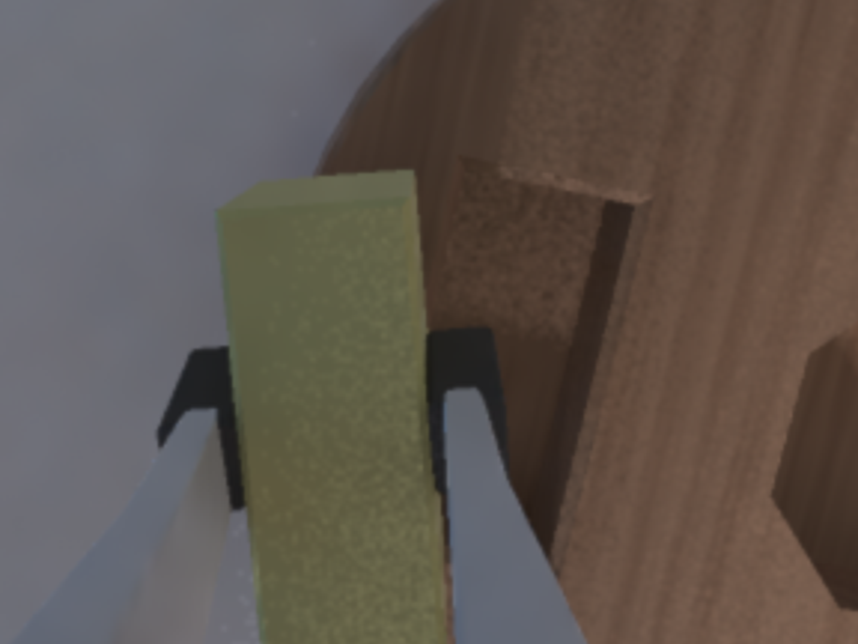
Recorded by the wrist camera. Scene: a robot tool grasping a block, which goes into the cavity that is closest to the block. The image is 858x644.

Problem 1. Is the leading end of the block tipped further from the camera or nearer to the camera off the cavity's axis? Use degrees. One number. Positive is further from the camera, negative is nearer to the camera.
3
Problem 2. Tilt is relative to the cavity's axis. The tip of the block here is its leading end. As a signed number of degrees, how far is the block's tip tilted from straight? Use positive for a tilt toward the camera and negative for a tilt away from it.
-3°
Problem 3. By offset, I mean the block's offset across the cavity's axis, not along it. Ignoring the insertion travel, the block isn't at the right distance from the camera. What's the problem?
It's too close to the camera.
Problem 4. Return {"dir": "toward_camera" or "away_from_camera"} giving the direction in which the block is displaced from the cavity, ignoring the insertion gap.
{"dir": "toward_camera"}
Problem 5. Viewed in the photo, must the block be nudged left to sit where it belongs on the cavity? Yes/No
No
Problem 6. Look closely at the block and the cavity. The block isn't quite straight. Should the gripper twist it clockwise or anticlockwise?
clockwise
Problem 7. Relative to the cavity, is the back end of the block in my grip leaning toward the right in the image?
No
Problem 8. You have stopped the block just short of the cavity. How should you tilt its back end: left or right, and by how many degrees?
Right, 5°
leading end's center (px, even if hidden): (354, 359)
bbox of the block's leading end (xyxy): [269, 175, 436, 536]
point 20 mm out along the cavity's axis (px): (535, 416)
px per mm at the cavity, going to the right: 6.4
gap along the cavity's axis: 8.7 mm
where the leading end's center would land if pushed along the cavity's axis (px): (352, 344)
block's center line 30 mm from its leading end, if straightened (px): (363, 428)
